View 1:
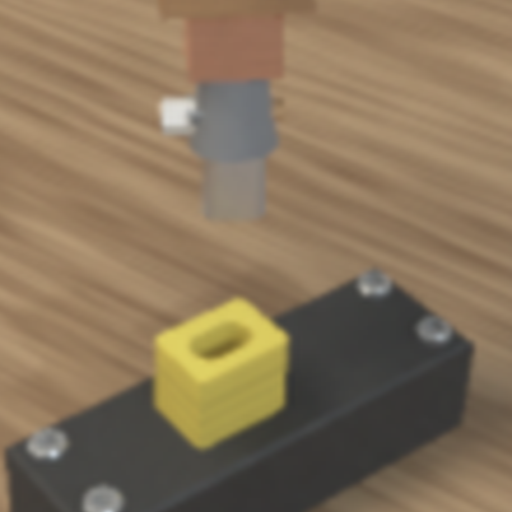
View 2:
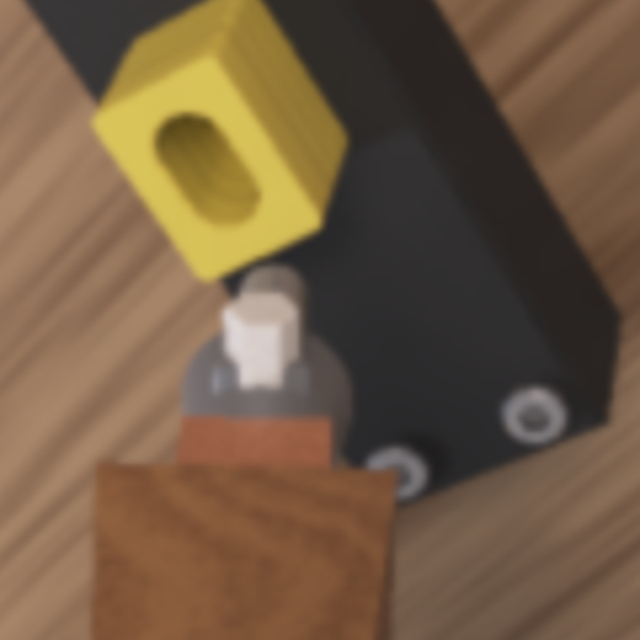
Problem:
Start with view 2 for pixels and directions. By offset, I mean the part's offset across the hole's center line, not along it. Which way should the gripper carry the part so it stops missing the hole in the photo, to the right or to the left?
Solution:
It should carry it to the left.

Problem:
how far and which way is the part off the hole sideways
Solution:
9.9 mm right

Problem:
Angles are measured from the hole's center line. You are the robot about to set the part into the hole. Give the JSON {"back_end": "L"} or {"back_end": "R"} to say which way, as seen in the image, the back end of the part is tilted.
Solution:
{"back_end": "R"}

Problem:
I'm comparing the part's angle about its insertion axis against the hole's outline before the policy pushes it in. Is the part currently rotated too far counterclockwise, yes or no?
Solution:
No.

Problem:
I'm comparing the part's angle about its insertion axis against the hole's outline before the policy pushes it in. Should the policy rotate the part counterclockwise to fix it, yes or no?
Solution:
Yes.

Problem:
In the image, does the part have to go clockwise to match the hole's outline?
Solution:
No.

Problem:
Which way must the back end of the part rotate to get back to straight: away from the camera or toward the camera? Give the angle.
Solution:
Away from the camera, 4°
